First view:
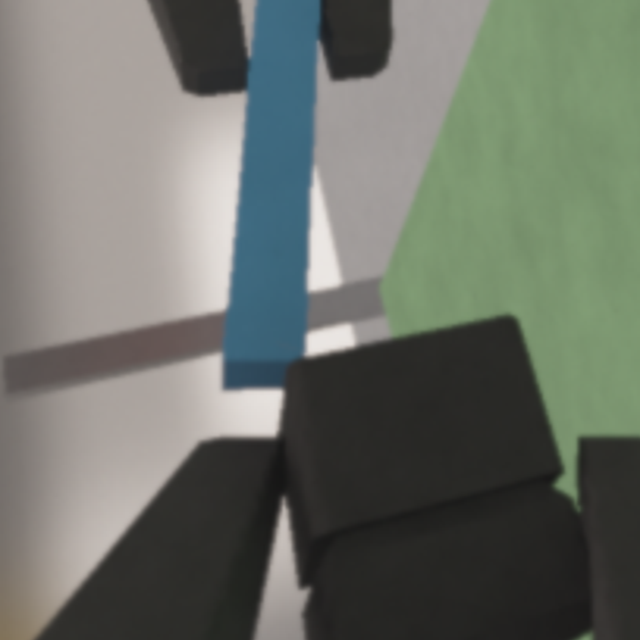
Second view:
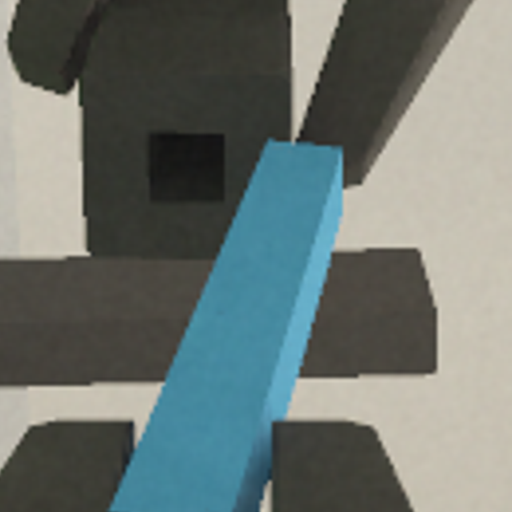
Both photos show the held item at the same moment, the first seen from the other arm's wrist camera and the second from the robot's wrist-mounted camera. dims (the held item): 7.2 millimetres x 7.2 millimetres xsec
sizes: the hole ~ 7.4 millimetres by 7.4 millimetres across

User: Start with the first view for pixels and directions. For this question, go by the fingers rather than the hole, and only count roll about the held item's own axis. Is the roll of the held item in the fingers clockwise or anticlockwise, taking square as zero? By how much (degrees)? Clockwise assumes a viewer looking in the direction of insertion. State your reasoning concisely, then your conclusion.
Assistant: Across its tip, its midline runs from (221,376) to (303,375)
Square in the fingers, that would run from (221,376) to (303,375)
So it's rolled about 0°
Answer: 0 degrees

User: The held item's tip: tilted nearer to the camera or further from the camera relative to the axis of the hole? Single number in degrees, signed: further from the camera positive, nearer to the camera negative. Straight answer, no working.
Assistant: -2

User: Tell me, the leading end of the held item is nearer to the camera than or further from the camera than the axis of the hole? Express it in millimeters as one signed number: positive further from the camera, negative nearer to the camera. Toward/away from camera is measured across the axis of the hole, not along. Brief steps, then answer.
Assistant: The first view: tip at (262,376), hole at (392,376)
The second view: tip at (305,178), hole at (186,167)
Let g be the gap along the axis, d the offset away from the first view's camera, and s the offset to the right in the first view
s ≈ -11.3 mm
In the first view it looks 3.0 mm out along the axis: 0.96 g - 0.3 d - 0.02 s = 3.0
In the second view it looks -0.4 mm out along the axis: 0.49 g + 0.87 d - 0.01 s = -0.4
Solving: g = 2.3 mm, d = -1.9 mm
Answer: -1.9

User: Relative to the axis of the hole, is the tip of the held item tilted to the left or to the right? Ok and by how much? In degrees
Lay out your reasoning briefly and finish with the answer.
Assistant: Tip at (262,376)
30 mm back along its center line: (281,98)
If it were straight, that would be at (223,98)
The difference has a component of 56.3 px to the right
At about 9.51 px/mm, that's 56.3 / 9.51 = 5.9 mm
Its rear end leans asin(5.9 / 30) = 11° that way, so its tip points to the left
Answer: 11 degrees left
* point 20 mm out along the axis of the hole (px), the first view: (350,184)
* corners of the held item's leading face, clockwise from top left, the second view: (268,140), (343,147), (341,216), (267,207)
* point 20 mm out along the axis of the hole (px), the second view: (170,290)
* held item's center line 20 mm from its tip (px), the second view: (261,304)
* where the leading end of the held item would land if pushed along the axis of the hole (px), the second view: (304,166)
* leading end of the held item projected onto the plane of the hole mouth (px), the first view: (266,402)

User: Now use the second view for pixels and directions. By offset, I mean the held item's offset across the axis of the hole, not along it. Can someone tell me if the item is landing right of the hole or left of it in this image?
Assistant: It's landing right of it.
